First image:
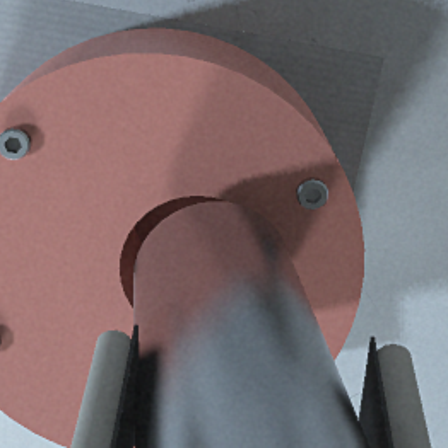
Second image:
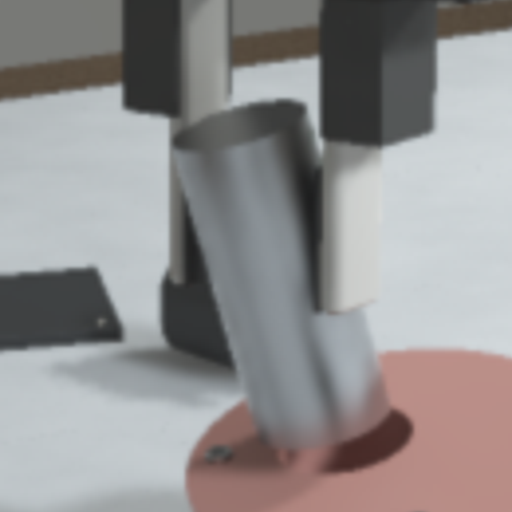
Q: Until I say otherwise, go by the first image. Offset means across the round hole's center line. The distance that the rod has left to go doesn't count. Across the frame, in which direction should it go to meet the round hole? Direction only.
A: left
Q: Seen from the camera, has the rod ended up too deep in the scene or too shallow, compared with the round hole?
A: Too shallow
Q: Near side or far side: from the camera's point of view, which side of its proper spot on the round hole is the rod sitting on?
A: Near side
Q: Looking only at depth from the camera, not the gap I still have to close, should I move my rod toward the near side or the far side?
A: Toward the far side.
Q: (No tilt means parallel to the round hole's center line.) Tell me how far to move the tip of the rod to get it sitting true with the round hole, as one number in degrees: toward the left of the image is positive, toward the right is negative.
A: -5°
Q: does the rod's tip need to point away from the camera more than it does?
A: yes
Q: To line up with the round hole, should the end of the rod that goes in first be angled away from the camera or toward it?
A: away
